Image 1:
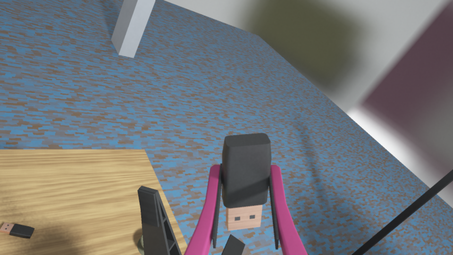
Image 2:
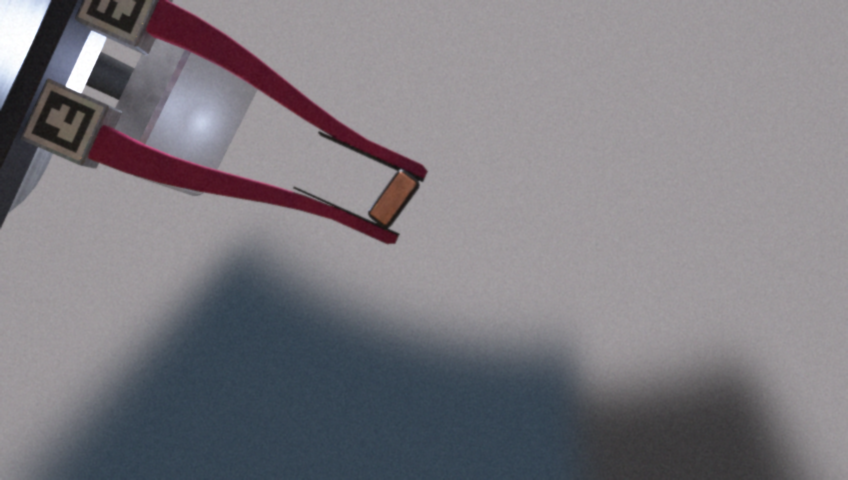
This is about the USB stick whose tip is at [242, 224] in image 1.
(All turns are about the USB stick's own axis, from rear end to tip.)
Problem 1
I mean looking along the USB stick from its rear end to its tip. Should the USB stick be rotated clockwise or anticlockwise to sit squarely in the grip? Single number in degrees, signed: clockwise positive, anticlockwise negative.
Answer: 12
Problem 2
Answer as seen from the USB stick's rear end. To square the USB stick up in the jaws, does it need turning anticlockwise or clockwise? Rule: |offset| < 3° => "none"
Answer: clockwise
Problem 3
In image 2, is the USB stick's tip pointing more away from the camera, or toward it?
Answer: toward
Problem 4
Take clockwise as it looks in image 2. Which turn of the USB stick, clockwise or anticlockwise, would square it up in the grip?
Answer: anticlockwise
